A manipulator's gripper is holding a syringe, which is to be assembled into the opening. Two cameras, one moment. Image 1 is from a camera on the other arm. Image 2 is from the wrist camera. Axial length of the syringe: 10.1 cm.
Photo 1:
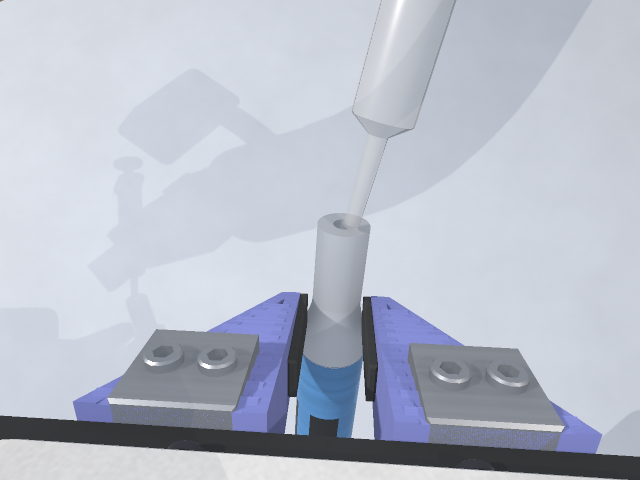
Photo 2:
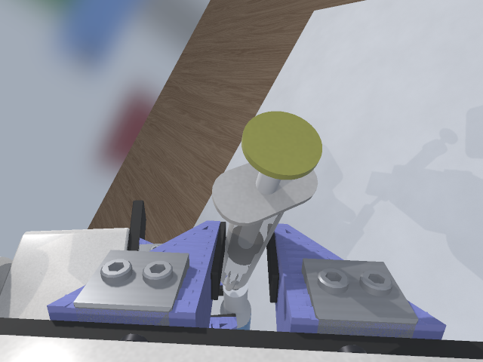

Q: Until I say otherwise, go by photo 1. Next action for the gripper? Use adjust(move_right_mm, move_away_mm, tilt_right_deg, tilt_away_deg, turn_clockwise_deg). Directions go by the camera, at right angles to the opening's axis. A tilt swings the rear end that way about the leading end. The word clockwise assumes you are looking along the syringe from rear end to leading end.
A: adjust(-1.6, 3.0, -10, -6, 0)
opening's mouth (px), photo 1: (344, 224)
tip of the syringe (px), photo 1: (351, 223)
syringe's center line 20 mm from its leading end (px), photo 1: (380, 126)
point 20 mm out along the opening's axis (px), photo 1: (353, 130)
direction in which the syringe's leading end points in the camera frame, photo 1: [-0.24, 0.89, 0.40]
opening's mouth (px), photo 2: (235, 285)
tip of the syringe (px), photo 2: (228, 287)
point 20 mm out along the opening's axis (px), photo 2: (235, 264)
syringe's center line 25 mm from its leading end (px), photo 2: (235, 270)
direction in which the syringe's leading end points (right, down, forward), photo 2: [-0.12, 0.52, 0.84]
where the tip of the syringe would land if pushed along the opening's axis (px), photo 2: (228, 289)
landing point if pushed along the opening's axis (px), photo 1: (350, 231)

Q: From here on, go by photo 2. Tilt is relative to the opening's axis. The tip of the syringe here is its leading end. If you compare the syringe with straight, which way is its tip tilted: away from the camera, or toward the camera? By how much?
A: Away from the camera, 9 degrees

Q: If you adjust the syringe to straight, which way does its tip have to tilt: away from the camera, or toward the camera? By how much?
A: Toward the camera, 9 degrees
